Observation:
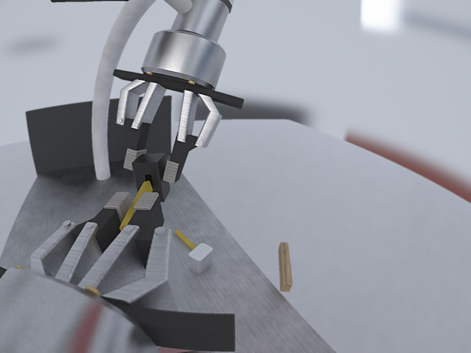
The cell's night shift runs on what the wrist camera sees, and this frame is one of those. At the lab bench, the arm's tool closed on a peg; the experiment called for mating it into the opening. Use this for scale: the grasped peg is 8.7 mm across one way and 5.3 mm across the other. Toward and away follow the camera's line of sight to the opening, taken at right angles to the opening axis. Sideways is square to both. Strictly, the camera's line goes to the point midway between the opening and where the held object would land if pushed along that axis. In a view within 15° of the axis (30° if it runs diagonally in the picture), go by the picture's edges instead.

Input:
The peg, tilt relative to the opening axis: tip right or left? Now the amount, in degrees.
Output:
3° left
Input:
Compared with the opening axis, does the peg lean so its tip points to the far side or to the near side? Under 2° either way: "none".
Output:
far side
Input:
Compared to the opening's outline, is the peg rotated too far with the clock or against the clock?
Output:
against
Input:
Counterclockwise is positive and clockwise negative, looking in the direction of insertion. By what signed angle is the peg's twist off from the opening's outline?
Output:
+11°
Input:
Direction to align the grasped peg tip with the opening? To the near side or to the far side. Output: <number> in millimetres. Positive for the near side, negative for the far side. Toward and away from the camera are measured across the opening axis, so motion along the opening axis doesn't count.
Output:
3.1
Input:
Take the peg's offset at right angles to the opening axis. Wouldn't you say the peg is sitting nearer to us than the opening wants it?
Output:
No
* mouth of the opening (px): (148, 179)
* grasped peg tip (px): (148, 186)
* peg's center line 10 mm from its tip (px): (145, 191)
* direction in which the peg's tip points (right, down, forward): [-0.19, -0.30, 0.94]
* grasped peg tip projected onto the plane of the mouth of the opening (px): (149, 184)
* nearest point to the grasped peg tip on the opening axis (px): (147, 181)
